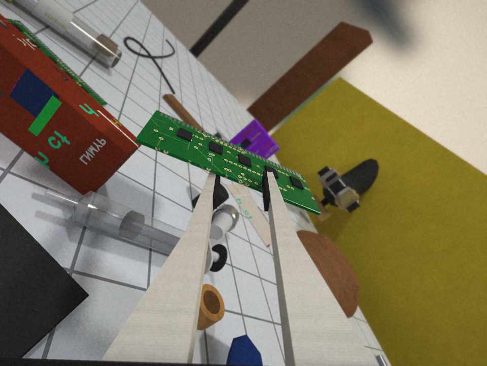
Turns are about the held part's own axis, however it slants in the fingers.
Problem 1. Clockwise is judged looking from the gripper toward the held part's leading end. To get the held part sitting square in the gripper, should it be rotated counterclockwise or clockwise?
Counterclockwise
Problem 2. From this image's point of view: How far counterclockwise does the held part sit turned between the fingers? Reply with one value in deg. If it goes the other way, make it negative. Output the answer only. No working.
-24
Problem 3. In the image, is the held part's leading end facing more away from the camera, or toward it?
Away
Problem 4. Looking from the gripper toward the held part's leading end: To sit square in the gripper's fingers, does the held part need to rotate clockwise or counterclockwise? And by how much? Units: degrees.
Counterclockwise, 24 deg
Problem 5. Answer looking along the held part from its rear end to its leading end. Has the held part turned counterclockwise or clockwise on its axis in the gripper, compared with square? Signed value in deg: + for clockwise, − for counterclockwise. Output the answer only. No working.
24
